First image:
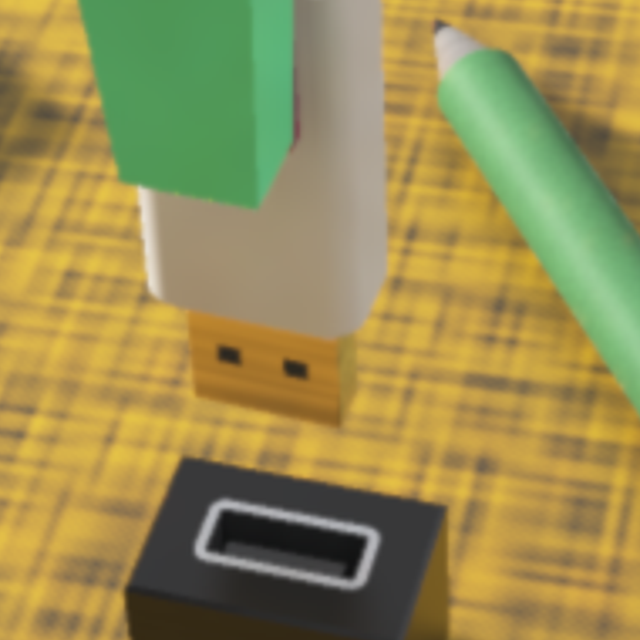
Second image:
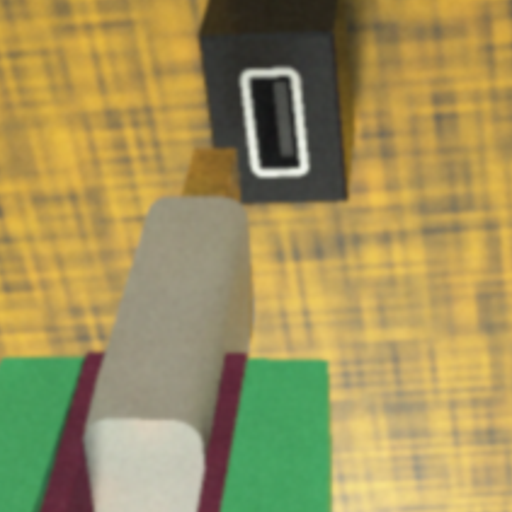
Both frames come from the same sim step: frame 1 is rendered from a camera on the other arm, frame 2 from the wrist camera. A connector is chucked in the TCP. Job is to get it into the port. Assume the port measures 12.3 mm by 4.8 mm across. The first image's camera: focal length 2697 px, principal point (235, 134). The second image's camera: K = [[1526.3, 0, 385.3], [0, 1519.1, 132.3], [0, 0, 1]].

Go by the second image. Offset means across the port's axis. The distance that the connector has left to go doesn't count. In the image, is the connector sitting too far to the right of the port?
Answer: No
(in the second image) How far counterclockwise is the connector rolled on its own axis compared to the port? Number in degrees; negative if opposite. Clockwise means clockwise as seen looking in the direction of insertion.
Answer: -3
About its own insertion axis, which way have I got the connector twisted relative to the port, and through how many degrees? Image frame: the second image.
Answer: Clockwise, through 3 degrees.
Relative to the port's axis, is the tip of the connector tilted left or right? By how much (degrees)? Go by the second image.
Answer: 0°
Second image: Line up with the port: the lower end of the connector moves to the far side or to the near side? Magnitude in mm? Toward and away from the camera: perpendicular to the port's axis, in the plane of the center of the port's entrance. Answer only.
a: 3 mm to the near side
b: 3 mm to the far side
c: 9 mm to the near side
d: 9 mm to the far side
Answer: a
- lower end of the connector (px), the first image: (275, 394)
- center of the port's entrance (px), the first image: (287, 544)
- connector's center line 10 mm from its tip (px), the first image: (269, 300)
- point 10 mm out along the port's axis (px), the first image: (280, 456)
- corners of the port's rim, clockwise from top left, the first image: (221, 507), (370, 536), (354, 582), (202, 552)
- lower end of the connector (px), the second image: (219, 195)
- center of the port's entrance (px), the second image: (275, 123)
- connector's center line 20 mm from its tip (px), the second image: (191, 314)
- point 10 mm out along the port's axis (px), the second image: (266, 173)
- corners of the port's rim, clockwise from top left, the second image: (247, 76), (291, 74), (301, 169), (259, 170)
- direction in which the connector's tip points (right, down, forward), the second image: [0.04, -0.53, 0.85]
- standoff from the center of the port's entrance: 11 mm
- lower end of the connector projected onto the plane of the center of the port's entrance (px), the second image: (231, 138)
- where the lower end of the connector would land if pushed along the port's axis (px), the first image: (282, 492)
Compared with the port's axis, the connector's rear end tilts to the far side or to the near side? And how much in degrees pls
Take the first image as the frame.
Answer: 0°
